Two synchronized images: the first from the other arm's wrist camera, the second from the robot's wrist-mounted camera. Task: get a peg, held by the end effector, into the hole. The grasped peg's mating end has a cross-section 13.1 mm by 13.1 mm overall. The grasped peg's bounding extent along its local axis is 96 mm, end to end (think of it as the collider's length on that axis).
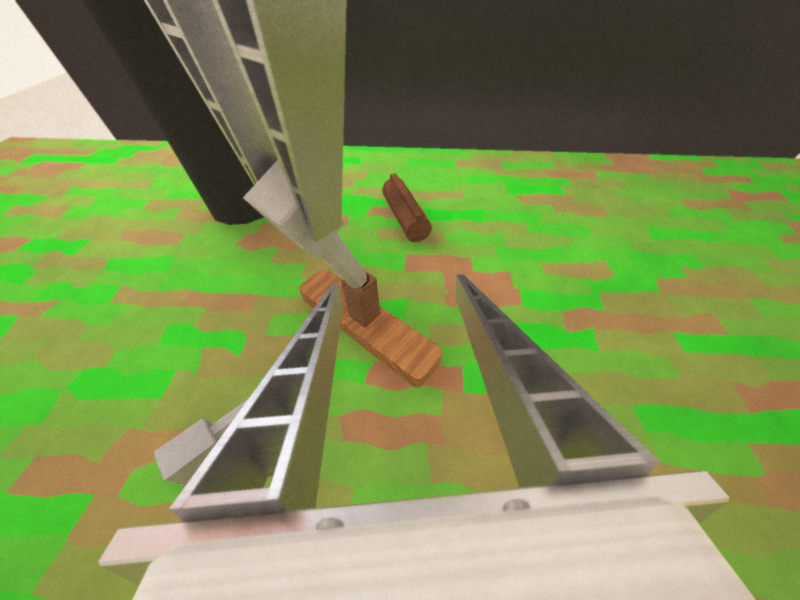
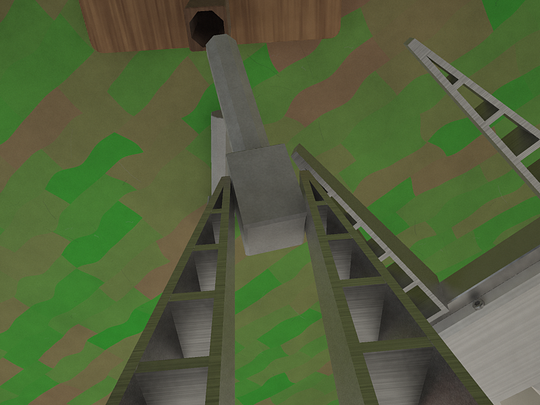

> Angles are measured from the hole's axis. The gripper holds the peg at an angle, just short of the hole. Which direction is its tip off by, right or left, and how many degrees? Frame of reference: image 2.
Left, 11 degrees
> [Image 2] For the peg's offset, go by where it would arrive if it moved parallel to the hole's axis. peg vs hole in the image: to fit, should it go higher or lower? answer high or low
high
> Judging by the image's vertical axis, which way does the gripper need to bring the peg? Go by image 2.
Up
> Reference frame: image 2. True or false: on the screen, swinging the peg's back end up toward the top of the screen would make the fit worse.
False
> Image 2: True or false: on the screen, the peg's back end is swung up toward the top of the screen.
False
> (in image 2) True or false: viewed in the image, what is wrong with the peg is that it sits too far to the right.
True
